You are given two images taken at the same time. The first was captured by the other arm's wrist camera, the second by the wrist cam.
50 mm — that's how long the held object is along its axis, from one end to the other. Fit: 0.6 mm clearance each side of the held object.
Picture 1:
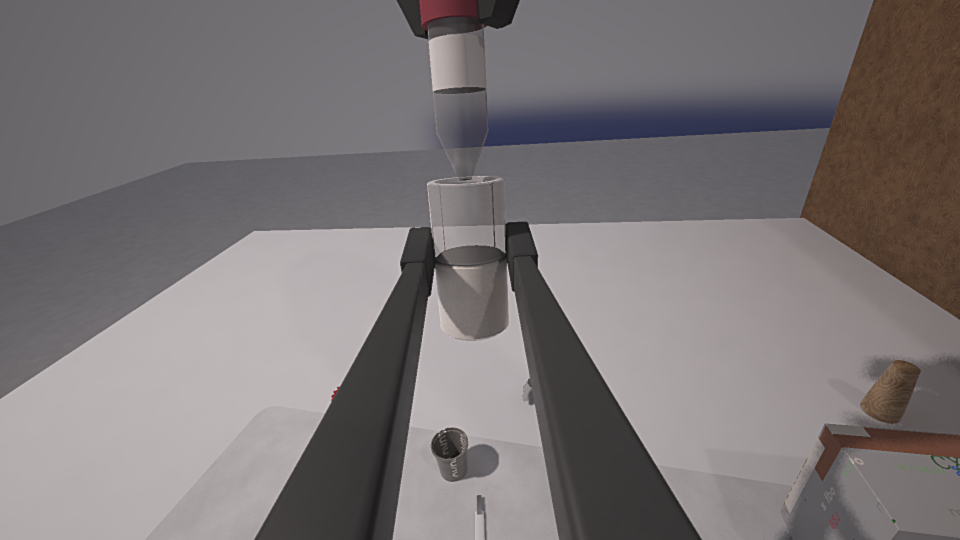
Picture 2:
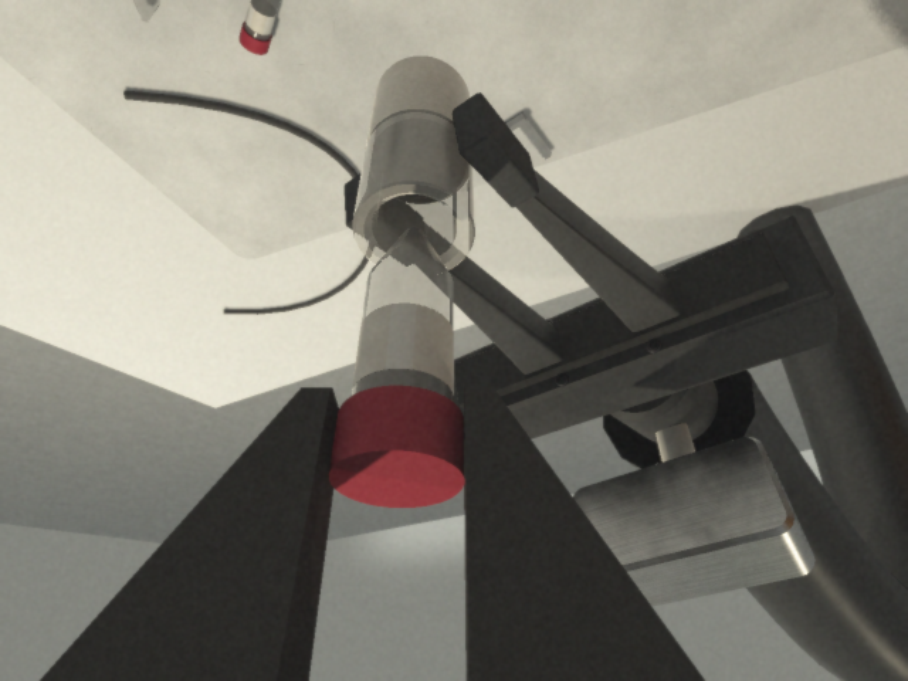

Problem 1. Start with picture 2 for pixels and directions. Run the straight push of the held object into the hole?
Yes. It's lined up and straight, so guide it straight in.
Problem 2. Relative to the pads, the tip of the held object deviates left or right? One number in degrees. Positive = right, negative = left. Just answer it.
0
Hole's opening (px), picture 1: (465, 180)
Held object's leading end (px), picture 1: (465, 179)
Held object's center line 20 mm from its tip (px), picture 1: (460, 108)
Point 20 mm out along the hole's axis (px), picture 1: (460, 109)
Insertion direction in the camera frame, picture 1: [0.05, 0.95, 0.32]
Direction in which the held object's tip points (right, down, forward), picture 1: [0.05, 0.95, 0.32]
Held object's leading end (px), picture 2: (414, 235)
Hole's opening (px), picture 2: (414, 234)
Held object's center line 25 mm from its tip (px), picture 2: (407, 336)
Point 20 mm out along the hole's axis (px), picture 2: (408, 312)
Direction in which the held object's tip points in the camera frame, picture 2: [0.00, -0.79, 0.61]
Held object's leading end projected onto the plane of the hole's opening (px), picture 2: (414, 234)
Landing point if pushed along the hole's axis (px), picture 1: (465, 180)
